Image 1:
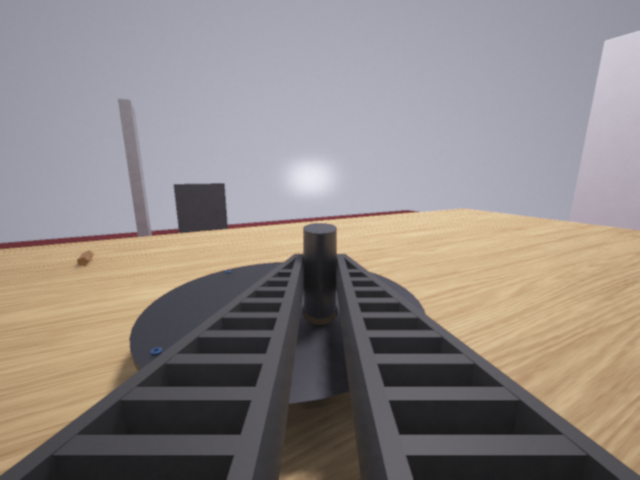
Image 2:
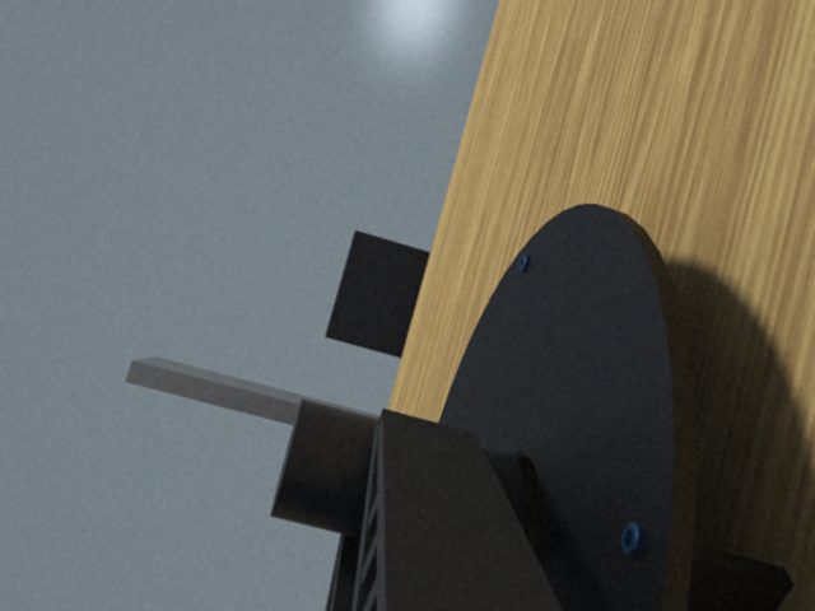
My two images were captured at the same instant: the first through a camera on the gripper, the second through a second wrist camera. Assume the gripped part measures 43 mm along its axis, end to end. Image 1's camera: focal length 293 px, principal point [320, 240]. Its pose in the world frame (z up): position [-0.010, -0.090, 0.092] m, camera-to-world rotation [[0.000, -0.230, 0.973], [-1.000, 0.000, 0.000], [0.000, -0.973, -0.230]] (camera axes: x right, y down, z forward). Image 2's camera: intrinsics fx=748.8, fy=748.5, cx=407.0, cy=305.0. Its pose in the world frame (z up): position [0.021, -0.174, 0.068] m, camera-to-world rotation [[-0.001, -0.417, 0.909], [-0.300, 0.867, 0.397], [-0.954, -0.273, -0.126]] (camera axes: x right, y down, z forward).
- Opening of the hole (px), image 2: [517, 513]
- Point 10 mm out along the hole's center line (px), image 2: [467, 500]
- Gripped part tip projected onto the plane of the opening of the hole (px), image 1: [319, 310]
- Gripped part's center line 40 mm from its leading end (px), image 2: [300, 457]
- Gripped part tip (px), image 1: [319, 306]
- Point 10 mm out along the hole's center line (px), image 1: [320, 292]
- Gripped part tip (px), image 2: [506, 510]
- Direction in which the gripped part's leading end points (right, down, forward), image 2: [0.95, 0.27, 0.13]
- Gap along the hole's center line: 2.2 mm
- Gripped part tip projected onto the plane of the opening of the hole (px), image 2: [517, 513]
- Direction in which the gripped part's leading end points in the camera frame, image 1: [0.00, 0.97, 0.23]

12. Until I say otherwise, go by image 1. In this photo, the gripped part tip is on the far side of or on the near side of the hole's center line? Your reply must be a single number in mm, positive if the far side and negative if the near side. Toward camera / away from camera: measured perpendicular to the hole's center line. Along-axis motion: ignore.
0.0
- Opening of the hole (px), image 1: [320, 310]
